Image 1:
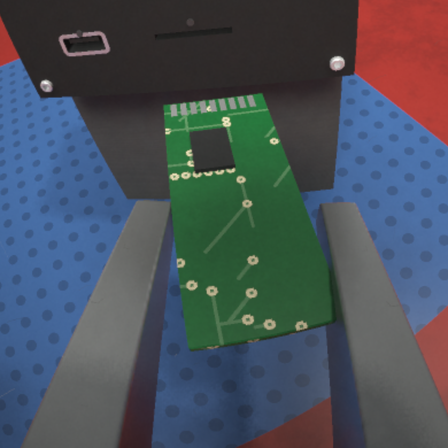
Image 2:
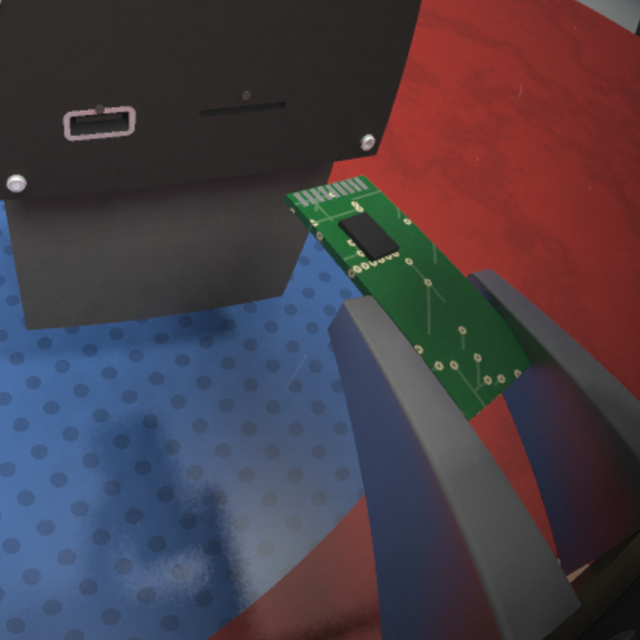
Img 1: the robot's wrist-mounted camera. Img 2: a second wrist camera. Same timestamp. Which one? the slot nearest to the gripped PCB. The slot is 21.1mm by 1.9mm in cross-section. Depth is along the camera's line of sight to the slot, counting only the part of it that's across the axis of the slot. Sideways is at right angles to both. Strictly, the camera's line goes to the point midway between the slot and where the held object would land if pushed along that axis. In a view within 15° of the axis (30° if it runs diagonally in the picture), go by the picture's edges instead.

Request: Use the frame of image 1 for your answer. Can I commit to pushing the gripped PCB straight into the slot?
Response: No. Swing the gripped PCB's rear end 10° to the left and 6° further from the camera, pivoting on its tip. Twist it 7° anticlockwise, as seen from its rear end. Move the gripped PCB 6.8 mm to the left and 2.3 mm further from the camera. Then push it straight in.
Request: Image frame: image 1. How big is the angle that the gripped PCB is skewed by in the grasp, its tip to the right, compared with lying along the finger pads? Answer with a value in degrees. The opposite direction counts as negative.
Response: -12
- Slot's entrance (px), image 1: (193, 33)
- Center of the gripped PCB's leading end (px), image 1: (213, 101)
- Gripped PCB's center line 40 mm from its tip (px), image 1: (254, 276)
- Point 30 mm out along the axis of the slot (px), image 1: (178, 115)
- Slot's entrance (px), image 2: (243, 109)
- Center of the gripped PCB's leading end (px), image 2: (325, 187)
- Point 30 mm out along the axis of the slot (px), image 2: (298, 205)
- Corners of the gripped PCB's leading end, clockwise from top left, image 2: (285, 194), (362, 174), (360, 180), (283, 201)
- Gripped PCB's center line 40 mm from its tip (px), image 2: (467, 345)
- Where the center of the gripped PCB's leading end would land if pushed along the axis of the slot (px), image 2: (272, 105)
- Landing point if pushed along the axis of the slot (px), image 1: (219, 30)
